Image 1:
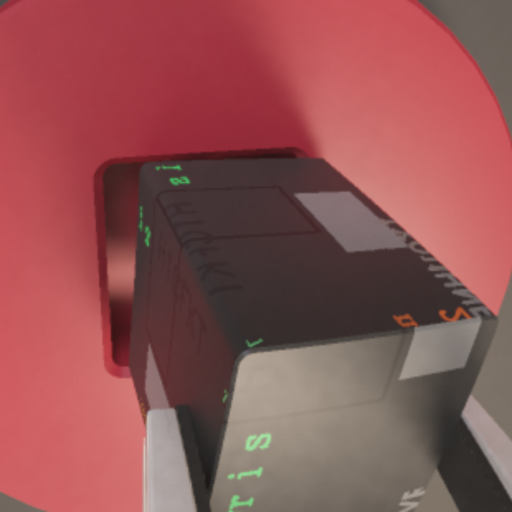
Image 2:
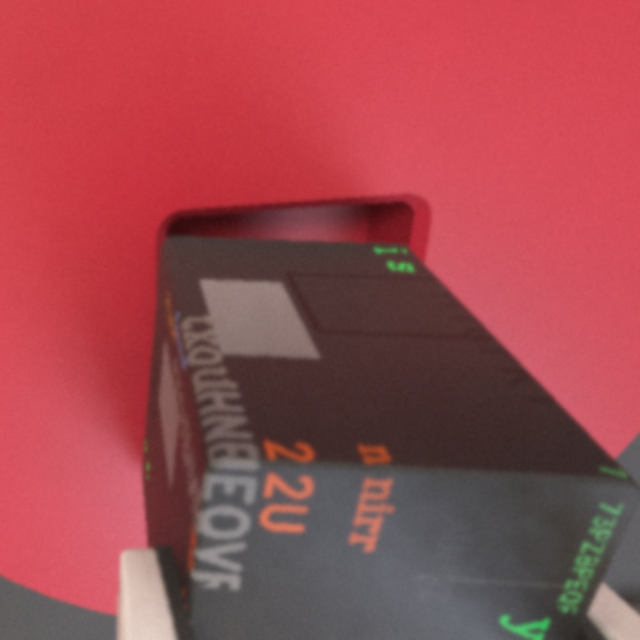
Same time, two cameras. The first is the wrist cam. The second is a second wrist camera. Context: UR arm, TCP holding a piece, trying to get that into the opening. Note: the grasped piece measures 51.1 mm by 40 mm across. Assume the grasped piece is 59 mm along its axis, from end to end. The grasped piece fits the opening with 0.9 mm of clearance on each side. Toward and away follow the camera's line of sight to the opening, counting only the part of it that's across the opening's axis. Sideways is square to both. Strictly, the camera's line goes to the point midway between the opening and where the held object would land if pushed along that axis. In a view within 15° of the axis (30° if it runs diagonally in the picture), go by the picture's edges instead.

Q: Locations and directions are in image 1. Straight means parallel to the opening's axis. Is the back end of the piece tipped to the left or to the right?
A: right

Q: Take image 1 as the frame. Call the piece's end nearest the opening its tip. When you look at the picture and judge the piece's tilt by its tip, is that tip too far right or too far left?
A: The tip is too far left.

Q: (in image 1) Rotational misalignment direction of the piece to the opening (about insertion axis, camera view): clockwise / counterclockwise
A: clockwise

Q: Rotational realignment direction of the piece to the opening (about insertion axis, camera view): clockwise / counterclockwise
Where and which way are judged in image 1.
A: counterclockwise

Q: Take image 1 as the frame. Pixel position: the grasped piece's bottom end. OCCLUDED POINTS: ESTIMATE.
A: [225, 270]

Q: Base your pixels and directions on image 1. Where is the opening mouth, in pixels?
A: [203, 273]

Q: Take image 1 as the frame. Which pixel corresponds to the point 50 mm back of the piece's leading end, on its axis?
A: [317, 434]

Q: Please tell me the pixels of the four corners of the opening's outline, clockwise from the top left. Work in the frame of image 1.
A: [102, 168], [303, 155], [282, 357], [112, 372]

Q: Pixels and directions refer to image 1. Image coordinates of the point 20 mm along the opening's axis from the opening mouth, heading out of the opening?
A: [221, 327]

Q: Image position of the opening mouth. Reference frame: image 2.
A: [283, 351]

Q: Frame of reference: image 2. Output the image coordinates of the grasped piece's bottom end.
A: [263, 372]

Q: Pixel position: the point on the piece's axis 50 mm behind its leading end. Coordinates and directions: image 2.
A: [346, 594]

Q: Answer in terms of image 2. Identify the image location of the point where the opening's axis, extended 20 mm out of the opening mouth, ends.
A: [323, 414]

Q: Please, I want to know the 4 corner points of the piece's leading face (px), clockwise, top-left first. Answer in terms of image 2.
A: [164, 237], [409, 245], [350, 489], [143, 477]

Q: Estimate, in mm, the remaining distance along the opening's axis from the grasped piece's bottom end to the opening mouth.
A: 3.0 mm

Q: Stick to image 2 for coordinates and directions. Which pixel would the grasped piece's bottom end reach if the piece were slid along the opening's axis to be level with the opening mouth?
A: [258, 363]

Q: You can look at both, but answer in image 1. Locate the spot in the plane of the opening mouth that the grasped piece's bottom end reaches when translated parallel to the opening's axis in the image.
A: [222, 263]
